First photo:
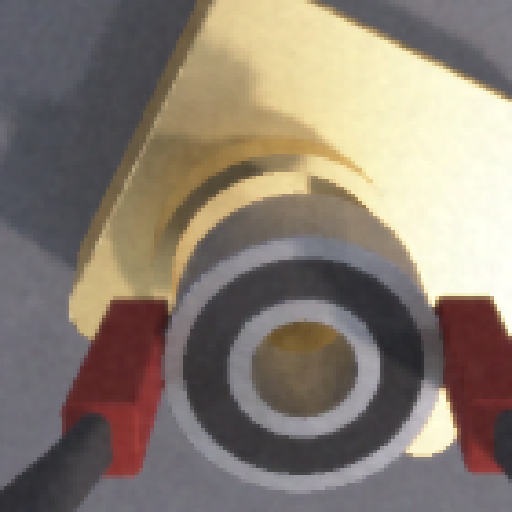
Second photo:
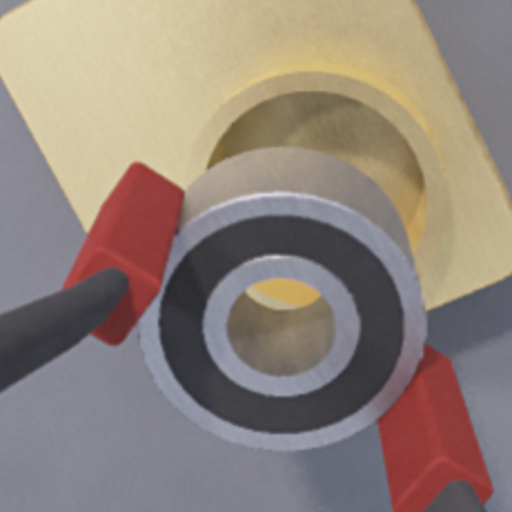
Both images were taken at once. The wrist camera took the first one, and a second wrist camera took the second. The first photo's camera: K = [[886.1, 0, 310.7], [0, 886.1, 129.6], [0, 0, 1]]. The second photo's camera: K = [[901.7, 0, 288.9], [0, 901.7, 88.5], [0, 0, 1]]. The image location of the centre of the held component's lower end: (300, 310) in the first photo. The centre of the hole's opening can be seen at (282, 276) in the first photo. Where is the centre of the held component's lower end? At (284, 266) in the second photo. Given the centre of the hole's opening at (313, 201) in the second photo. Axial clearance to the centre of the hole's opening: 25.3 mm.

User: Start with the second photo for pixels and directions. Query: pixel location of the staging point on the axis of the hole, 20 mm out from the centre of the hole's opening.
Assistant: (302, 235)

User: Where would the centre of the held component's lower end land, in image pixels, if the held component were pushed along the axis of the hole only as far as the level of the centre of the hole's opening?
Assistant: (300, 220)

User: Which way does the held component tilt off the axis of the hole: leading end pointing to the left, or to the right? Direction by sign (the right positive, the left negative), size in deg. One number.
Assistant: -7

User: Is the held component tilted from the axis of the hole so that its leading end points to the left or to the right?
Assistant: Left

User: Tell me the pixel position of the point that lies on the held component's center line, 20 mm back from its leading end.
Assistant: (281, 325)

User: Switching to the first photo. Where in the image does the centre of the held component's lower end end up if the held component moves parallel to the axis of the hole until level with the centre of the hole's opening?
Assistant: (280, 255)

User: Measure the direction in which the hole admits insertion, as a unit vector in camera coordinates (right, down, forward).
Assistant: [-0.17, -0.26, 0.95]

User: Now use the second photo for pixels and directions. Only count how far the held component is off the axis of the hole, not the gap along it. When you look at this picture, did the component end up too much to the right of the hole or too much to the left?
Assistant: left

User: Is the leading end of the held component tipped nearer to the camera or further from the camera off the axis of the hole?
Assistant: Nearer

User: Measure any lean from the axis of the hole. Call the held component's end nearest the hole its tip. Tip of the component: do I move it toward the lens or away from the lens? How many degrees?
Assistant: Away from the lens, 3°

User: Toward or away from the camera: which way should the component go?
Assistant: Toward the camera

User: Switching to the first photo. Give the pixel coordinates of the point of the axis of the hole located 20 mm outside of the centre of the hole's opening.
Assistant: (297, 320)

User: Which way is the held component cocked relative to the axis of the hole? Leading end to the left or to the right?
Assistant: Right

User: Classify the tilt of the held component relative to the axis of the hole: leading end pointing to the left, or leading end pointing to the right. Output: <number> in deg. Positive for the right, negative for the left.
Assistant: 7

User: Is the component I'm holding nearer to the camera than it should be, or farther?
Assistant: It's nearer than it should be.

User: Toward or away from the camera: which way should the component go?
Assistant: Away from the camera
